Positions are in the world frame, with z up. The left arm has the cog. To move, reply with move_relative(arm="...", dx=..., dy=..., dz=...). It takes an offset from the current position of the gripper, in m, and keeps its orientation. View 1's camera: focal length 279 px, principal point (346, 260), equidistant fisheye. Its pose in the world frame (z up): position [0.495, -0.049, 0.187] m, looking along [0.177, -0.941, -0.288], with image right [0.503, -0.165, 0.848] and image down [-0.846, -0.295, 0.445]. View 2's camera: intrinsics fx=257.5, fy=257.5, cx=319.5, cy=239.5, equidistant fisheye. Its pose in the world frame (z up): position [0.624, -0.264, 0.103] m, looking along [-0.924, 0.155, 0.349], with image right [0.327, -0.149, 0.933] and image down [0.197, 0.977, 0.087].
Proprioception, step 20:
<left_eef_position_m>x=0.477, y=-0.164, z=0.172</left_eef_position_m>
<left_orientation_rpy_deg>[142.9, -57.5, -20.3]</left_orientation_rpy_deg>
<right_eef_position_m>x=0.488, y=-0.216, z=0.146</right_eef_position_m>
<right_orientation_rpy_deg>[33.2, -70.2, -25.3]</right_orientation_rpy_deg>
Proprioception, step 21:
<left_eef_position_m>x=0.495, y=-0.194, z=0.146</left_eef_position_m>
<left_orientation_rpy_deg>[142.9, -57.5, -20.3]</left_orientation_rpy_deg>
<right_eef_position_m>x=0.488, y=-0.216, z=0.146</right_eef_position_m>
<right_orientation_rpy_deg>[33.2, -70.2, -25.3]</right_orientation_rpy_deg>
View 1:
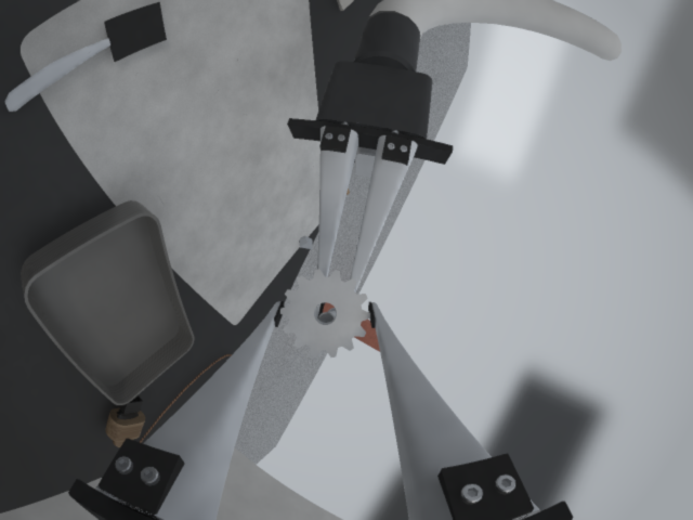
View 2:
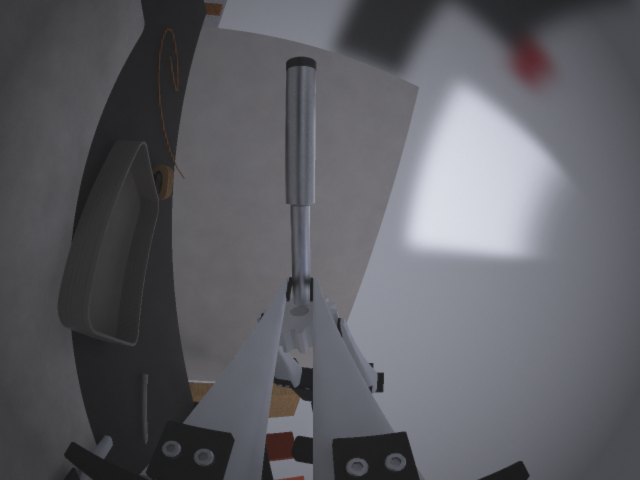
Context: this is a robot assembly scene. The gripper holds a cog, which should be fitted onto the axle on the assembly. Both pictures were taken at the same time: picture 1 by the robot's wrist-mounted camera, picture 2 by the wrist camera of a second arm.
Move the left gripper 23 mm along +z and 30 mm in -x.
move_relative(arm="left", dx=-0.030, dy=0.000, dz=0.023)
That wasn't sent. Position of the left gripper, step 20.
x=0.477, y=-0.164, z=0.172
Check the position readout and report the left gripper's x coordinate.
0.495
